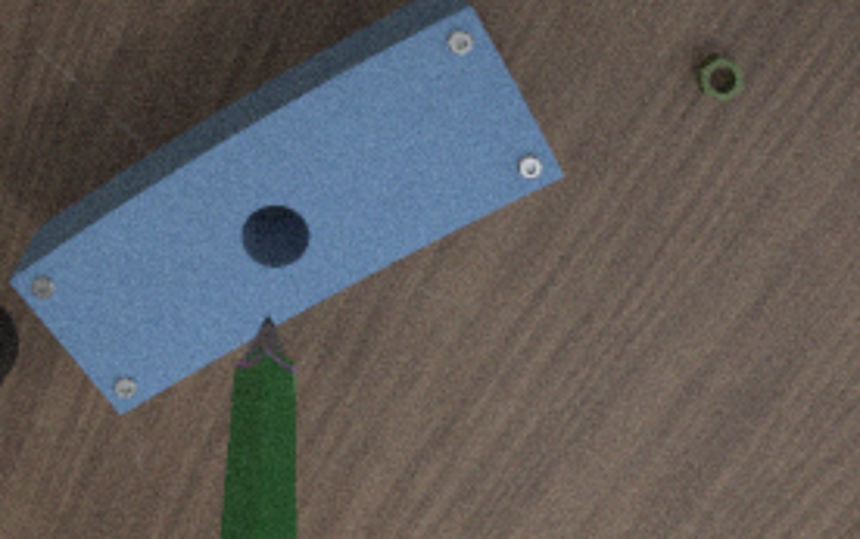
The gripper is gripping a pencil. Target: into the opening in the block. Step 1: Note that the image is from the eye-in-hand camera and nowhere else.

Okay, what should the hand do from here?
It's lined up and straight, so slide it straight in.
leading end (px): (268, 318)
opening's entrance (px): (275, 236)
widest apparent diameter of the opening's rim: 69 px
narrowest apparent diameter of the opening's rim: 62 px
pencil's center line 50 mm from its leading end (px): (262, 472)
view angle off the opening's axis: 21°
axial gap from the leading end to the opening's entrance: 43.1 mm
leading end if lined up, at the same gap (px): (272, 323)
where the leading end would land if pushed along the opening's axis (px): (271, 233)
